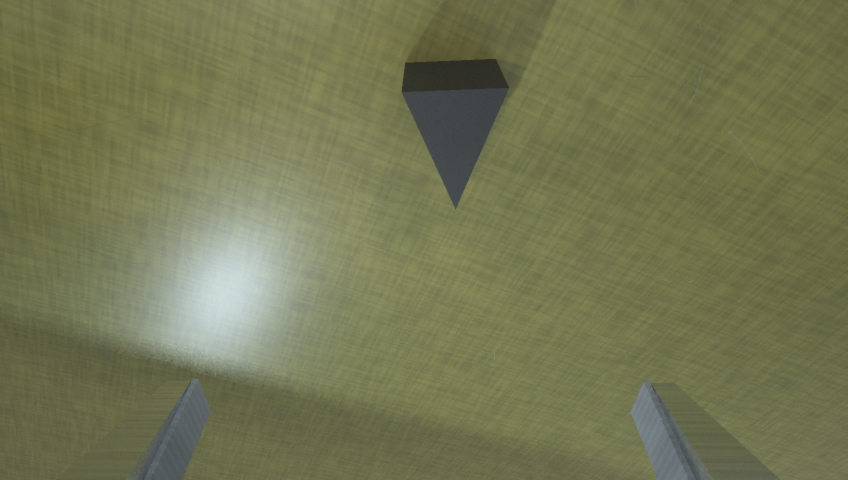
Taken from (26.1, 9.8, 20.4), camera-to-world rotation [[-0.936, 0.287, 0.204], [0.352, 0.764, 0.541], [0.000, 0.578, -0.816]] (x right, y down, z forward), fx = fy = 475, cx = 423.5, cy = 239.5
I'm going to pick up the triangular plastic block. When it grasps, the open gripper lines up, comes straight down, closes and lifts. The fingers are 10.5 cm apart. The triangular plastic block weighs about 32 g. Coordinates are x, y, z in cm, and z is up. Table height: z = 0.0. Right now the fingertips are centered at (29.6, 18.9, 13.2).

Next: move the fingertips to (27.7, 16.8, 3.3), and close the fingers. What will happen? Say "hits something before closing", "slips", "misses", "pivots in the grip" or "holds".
holds

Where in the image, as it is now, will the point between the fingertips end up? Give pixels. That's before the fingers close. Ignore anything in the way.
(448, 133)

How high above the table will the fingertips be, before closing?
3.3 cm
